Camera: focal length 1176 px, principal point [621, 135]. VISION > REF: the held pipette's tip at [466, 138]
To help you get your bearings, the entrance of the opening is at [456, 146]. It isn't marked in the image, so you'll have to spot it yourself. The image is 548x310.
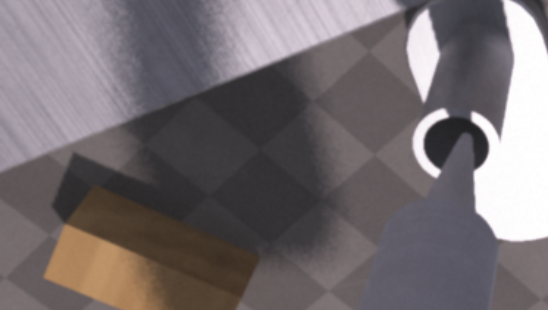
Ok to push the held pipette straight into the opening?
No. Shift the held pipette 1 mm left and 2 mm farther from the camera. Then push it straight in.
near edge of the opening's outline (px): [463, 117]
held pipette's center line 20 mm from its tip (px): [450, 203]
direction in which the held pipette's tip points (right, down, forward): [0.00, -0.48, 0.88]
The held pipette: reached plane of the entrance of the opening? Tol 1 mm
yes
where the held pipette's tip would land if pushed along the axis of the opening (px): [466, 138]
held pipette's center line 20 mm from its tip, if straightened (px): [451, 203]
